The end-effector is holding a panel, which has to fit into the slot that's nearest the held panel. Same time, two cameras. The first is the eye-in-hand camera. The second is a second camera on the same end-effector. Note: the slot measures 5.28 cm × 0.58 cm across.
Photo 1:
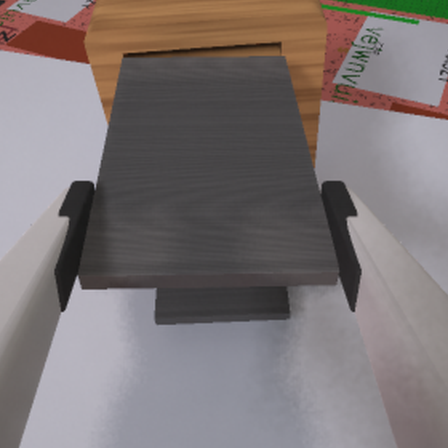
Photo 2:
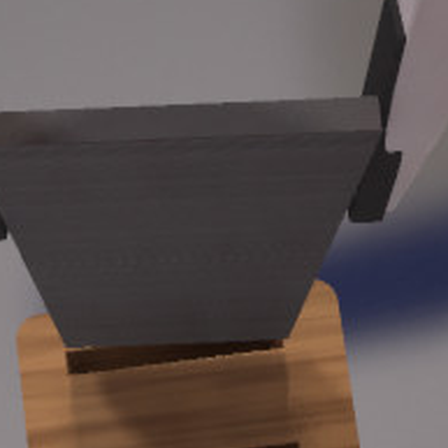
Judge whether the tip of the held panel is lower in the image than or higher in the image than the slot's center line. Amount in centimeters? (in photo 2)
Higher, 0.21 cm

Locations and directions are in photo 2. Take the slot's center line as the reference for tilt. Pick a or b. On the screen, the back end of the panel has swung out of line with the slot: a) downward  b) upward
b

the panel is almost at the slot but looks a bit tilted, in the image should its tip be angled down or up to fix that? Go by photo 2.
its tip should be angled up.

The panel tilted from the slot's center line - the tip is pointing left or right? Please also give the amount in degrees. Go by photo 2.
Left, 1 deg

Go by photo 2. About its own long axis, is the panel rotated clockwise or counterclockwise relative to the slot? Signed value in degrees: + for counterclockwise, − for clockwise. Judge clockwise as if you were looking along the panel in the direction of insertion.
-5

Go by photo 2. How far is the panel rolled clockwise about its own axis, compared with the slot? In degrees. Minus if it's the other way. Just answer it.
5

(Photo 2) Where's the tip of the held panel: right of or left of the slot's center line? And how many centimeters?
Right, 0.06 cm
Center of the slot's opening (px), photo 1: (202, 55)
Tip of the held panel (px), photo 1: (203, 63)
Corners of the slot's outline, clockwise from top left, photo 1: (122, 54), (281, 42), (281, 57), (125, 68)
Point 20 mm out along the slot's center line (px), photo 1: (201, 93)
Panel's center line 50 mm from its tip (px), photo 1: (206, 170)
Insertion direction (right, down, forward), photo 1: [0.00, -0.70, 0.72]
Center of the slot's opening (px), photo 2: (174, 349)
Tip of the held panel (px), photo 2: (176, 333)
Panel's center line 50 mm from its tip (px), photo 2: (175, 237)
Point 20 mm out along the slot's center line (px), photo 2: (173, 327)
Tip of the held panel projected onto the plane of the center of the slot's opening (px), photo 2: (177, 341)
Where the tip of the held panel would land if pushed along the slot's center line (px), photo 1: (204, 50)
